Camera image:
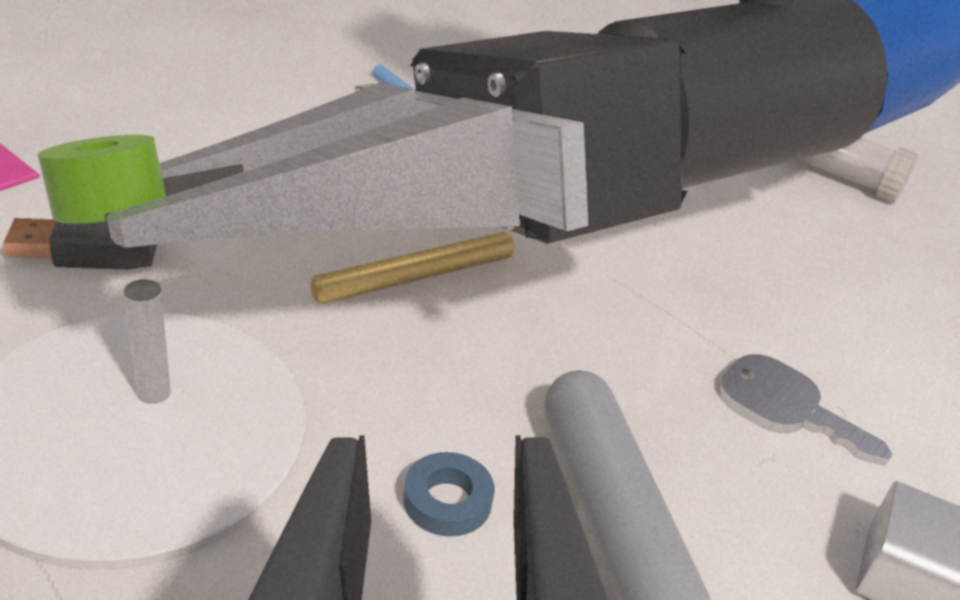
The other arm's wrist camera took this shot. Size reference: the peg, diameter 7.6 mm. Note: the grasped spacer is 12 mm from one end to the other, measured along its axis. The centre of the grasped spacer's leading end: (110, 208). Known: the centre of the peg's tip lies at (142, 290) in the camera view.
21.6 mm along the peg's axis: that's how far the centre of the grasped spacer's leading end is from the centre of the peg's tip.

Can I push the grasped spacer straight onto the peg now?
No. Tilt the grasped spacer's back end 4.7° to the right and 21.0° toward the viewer, pivoting on its leading end. Move the grasped spacer 4 mm to the right and 1 mm away from the viewer. Then slide it straight on.
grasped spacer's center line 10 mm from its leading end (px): (99, 158)
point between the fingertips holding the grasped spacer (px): (96, 216)
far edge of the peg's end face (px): (141, 279)
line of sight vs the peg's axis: 52.1°
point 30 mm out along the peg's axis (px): (128, 167)
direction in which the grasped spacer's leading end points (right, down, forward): [0.08, 0.94, 0.34]
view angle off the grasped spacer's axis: 77.7°
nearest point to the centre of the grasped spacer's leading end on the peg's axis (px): (132, 204)
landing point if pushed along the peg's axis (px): (121, 295)
